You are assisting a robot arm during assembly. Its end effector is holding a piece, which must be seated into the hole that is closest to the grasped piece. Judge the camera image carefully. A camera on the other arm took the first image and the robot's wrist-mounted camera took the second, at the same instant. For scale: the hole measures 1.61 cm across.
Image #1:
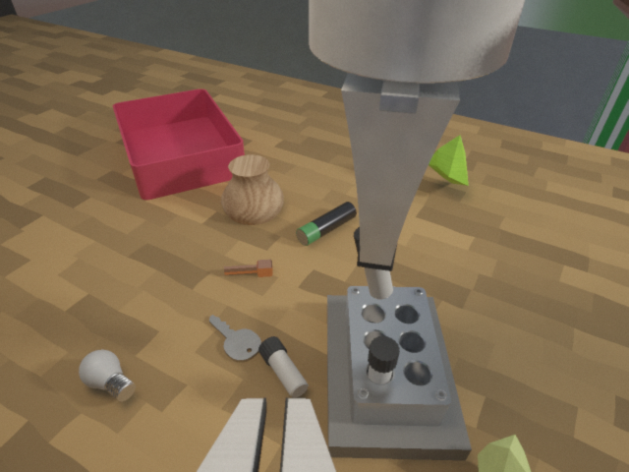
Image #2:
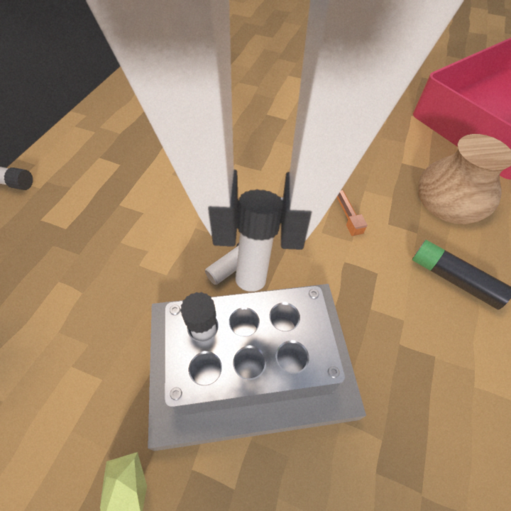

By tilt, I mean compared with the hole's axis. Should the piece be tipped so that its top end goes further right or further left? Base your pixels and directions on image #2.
left
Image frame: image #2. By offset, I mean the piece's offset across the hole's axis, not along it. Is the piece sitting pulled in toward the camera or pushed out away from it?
Pushed out away from the camera, 1.6 mm.
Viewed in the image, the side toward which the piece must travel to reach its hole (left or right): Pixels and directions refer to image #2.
Left
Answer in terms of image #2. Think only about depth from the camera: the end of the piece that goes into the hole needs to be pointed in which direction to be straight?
Away from the camera
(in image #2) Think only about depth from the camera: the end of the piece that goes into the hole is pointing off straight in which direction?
Toward the camera
